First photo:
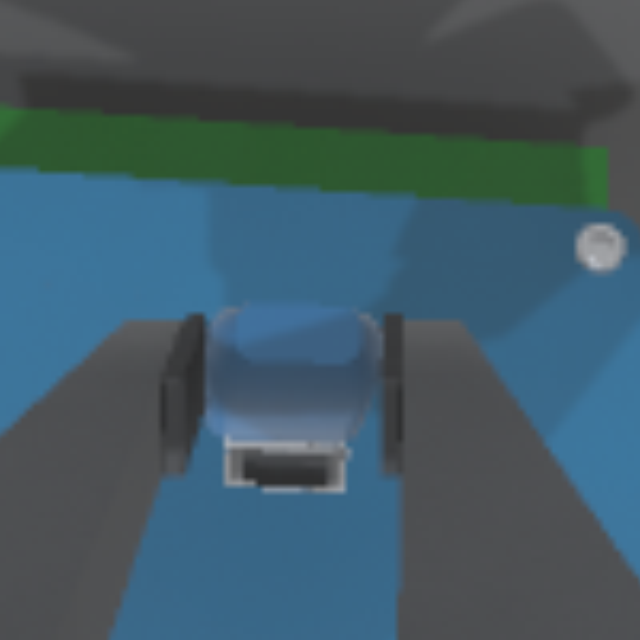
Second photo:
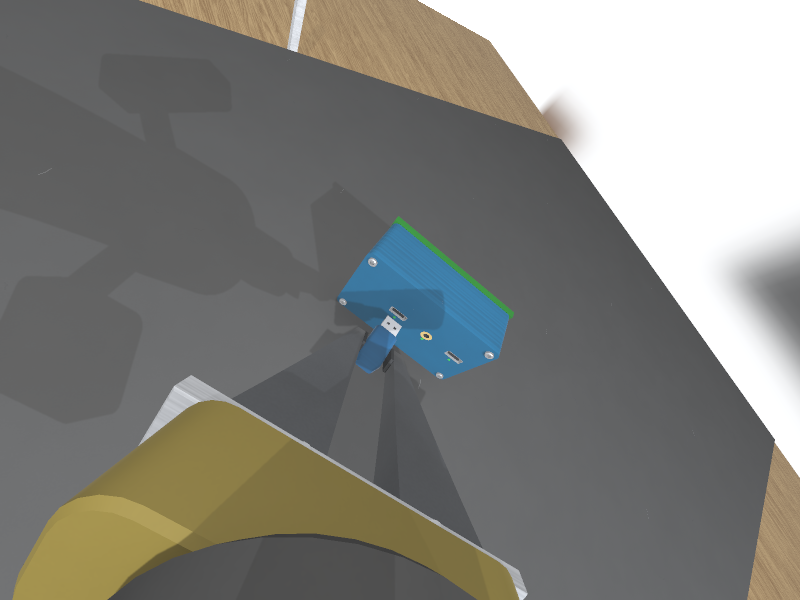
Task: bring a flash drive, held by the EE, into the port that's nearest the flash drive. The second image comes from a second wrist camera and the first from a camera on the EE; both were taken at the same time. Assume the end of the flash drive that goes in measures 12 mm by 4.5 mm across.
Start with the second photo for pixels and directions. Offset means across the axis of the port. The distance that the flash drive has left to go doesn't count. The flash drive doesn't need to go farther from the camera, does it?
No, it doesn't.
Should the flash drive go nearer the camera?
Yes
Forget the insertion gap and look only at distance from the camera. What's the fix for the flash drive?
Move it toward the camera.
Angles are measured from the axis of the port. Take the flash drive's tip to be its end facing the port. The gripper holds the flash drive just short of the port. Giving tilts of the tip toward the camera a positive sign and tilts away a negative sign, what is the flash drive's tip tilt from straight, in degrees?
-11°
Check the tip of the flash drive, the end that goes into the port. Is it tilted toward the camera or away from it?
Away from it
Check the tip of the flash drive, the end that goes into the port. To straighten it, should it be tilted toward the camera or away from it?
Toward the camera
